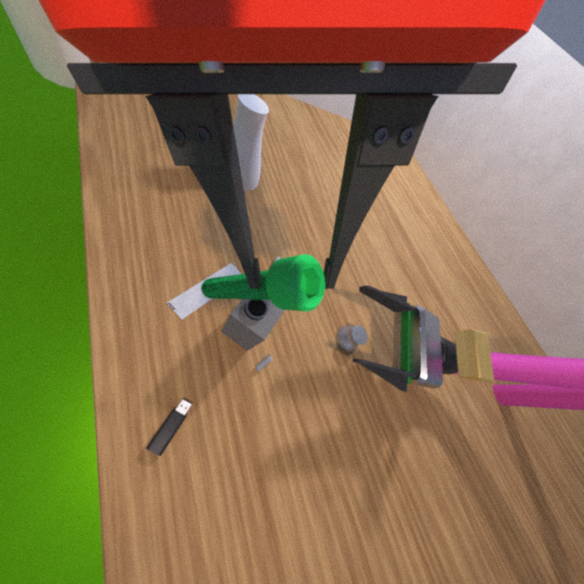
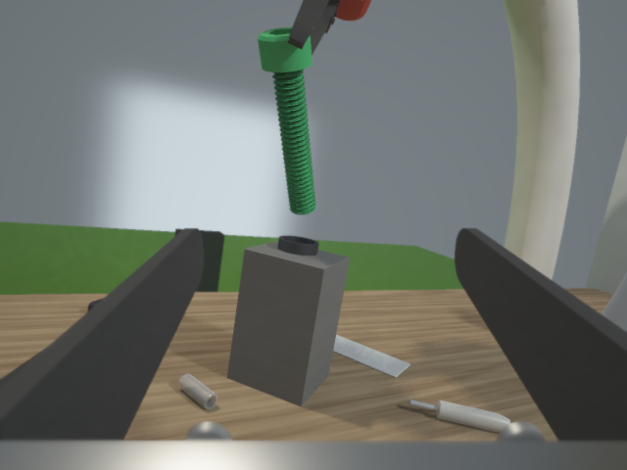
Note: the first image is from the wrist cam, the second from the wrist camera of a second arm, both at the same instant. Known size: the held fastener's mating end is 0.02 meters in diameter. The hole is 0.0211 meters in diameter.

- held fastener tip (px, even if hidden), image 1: (211, 288)
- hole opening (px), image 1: (257, 307)
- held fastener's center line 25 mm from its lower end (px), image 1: (223, 287)
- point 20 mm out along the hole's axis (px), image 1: (262, 300)
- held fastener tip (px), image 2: (303, 208)
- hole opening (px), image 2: (299, 240)
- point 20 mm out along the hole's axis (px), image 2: (303, 209)
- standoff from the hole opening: 15.0 mm
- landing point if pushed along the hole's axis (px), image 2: (299, 228)
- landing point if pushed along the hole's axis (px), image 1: (210, 294)

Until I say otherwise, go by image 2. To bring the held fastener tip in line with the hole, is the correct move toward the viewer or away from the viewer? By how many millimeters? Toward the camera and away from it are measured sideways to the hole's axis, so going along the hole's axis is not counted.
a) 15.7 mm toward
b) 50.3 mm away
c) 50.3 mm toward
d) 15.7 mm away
c

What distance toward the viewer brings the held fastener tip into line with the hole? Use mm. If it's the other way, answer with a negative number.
50.3

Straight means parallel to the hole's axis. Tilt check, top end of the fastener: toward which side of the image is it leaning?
Left

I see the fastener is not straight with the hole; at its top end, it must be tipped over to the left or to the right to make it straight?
It must be tipped to the right.

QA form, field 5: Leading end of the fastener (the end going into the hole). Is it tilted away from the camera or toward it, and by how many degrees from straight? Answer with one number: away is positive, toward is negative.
26.3°

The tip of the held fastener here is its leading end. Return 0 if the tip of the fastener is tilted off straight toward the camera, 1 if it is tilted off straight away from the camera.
1

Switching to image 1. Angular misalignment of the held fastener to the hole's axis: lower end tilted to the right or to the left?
left

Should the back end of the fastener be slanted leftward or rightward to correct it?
It should be slanted leftward.
